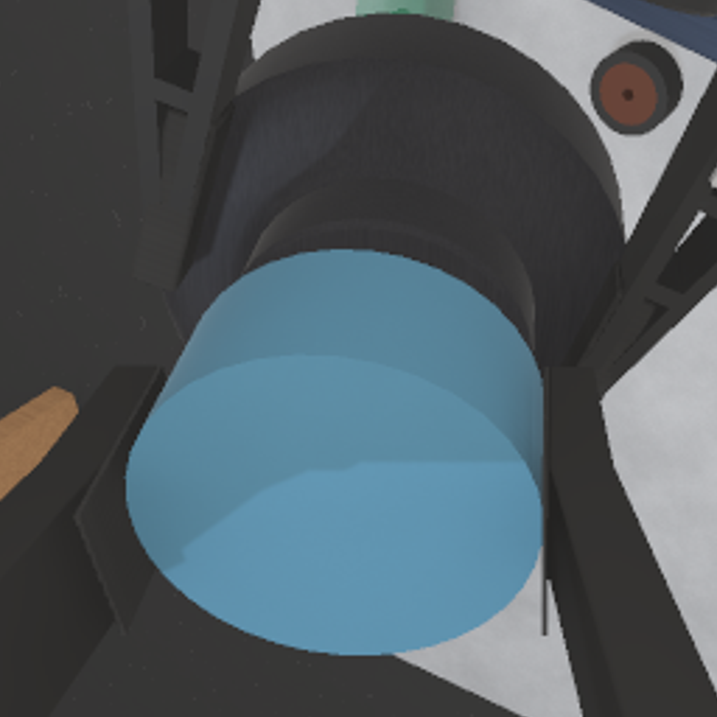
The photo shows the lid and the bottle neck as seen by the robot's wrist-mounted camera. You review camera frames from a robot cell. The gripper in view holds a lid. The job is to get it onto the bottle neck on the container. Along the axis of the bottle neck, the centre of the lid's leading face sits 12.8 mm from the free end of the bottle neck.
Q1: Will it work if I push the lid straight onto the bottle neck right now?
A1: Yes. It's lined up and straight, so guide it straight on.
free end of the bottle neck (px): (379, 361)
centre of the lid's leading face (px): (368, 406)
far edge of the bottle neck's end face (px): (352, 467)
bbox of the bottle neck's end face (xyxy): [229, 228, 526, 472]
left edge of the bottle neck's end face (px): (229, 324)
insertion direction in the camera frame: [-0.01, -0.60, 0.80]
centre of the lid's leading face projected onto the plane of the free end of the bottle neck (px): (379, 361)
